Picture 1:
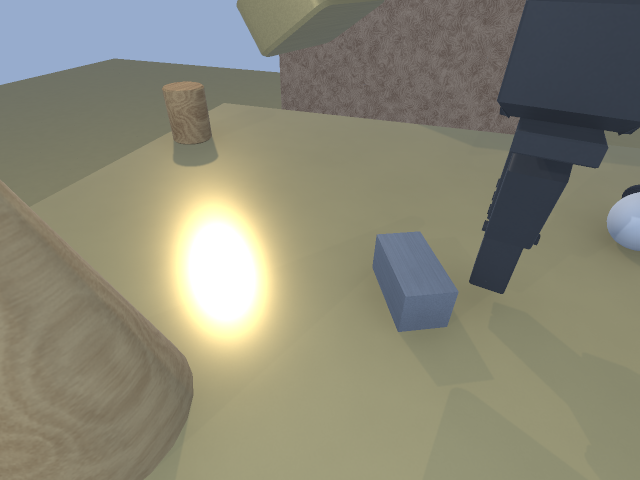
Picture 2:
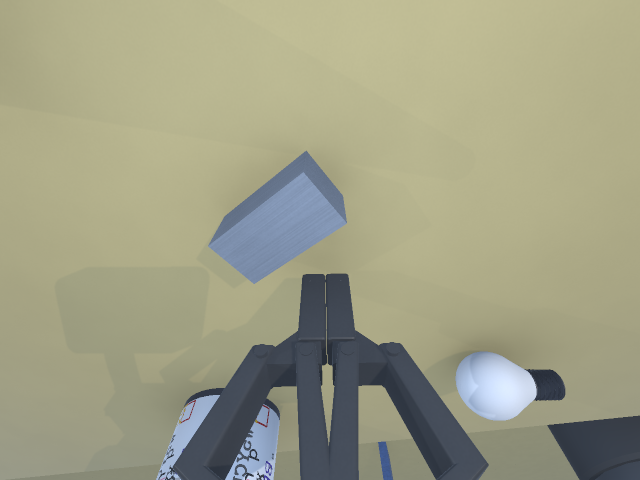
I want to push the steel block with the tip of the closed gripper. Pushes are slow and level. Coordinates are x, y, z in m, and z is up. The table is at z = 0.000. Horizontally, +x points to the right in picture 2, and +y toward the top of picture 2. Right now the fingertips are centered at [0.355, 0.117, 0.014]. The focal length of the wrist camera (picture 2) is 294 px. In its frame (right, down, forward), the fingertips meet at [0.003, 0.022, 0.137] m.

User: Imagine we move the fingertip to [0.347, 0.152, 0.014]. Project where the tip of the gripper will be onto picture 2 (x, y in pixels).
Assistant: [308, 220]

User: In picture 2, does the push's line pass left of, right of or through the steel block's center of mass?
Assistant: Right of it

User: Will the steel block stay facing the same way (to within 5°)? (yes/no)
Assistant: no

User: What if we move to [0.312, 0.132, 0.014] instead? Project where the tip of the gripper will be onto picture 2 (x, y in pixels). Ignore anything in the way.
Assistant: [228, 261]
